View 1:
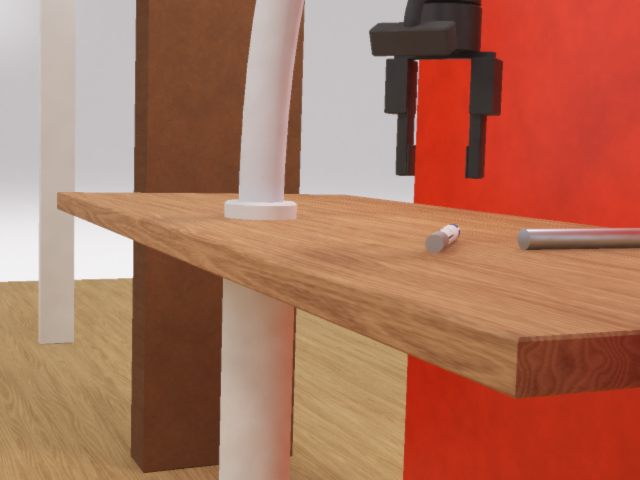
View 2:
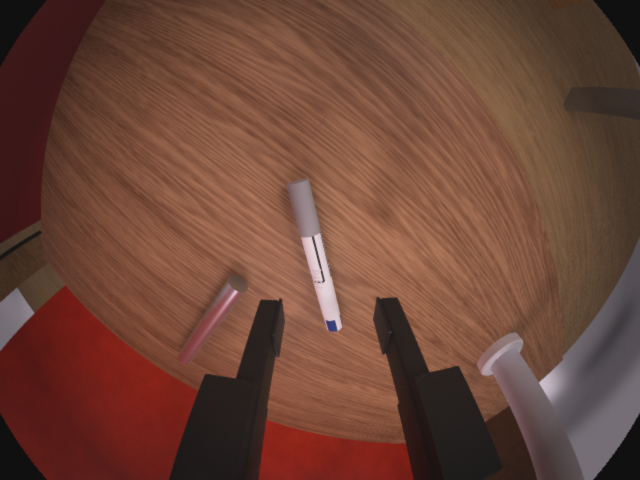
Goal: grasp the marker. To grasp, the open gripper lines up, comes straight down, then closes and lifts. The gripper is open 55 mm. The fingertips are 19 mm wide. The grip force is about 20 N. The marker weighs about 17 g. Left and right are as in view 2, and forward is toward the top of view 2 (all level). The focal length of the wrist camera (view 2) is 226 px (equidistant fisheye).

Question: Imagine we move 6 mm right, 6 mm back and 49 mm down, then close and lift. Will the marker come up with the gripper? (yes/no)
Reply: no
